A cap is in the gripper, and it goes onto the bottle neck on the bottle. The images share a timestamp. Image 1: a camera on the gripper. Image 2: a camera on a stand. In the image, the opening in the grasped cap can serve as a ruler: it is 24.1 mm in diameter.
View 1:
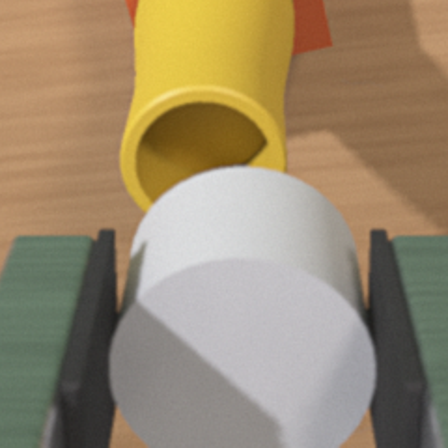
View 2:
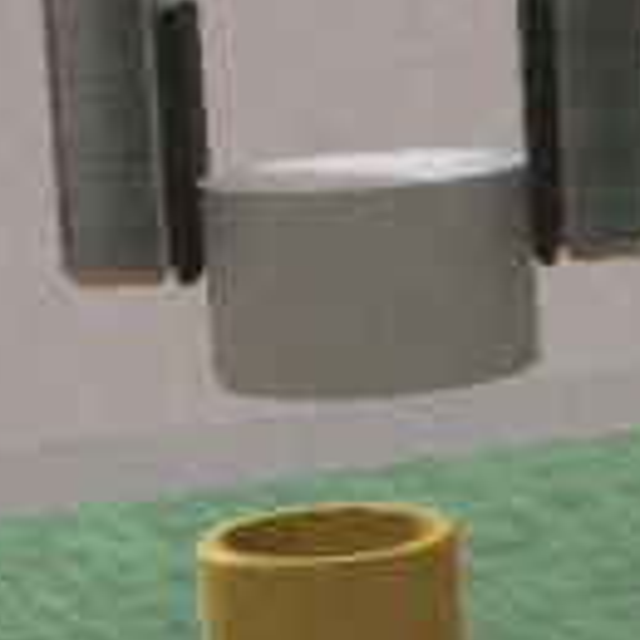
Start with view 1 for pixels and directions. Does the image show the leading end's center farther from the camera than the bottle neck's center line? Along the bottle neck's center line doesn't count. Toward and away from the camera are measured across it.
Yes
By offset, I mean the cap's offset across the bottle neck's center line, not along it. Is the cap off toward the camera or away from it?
away
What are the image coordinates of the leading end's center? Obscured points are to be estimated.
x=244, y=267
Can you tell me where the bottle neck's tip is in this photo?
x=203, y=163
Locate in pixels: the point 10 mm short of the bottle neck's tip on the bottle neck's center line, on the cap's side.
x=200, y=205
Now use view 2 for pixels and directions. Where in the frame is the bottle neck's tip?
x=326, y=532
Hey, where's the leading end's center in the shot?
x=377, y=369
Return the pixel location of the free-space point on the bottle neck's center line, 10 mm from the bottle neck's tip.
x=318, y=423
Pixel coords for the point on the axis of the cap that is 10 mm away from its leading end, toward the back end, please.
x=369, y=256
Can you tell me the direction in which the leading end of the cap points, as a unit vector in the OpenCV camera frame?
[0.07, 0.98, 0.16]
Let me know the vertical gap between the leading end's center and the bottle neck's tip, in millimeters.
15
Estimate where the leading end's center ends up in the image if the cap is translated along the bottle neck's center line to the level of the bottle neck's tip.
x=388, y=542
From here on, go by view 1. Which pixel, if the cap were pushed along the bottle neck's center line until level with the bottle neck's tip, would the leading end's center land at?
x=244, y=196
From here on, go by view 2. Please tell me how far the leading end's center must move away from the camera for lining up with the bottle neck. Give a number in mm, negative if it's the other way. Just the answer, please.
+5
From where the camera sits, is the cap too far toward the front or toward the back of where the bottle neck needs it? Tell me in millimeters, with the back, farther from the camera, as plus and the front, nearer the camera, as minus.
-5 mm
